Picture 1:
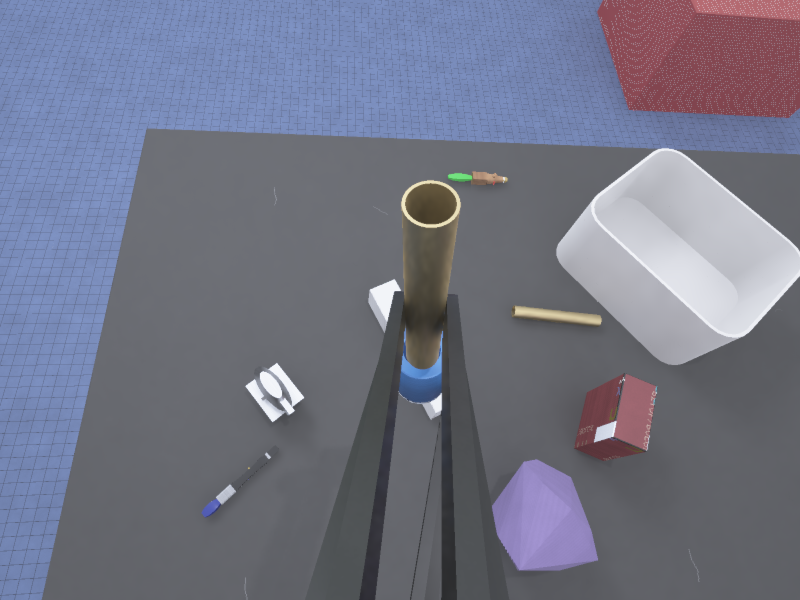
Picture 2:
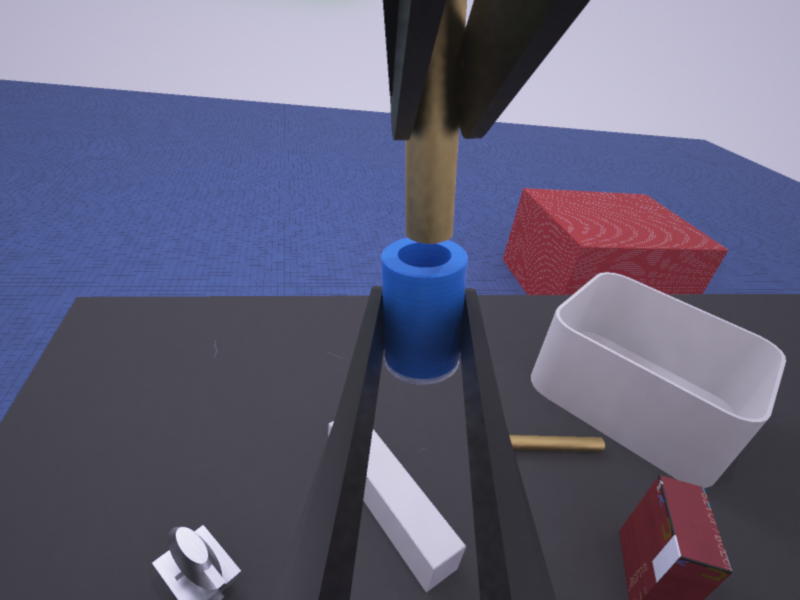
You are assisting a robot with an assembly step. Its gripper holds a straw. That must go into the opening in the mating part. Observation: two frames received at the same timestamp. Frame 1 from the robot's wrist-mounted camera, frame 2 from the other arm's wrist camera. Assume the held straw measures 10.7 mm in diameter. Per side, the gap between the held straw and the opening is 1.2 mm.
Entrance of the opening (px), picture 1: [421, 349]
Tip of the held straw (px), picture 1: [422, 353]
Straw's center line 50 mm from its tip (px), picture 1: [426, 278]
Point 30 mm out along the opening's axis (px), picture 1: [423, 311]
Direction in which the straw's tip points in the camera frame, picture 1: [0.02, 0.45, 0.89]
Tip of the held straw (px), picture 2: [428, 233]
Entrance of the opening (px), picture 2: [424, 254]
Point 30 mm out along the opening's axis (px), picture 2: [428, 126]
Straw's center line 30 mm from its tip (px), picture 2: [433, 90]
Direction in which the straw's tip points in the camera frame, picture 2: [0.00, 0.84, 0.55]
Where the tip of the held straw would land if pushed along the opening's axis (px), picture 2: [427, 263]
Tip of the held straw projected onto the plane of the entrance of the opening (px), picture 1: [421, 361]
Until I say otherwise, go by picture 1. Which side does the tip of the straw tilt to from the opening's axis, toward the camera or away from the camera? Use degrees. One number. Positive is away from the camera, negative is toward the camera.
0
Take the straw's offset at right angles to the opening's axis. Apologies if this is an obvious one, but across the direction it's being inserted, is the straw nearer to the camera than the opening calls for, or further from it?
nearer
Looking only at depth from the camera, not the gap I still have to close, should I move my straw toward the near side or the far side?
Toward the far side.
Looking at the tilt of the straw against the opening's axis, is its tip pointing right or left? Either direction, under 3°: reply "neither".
neither
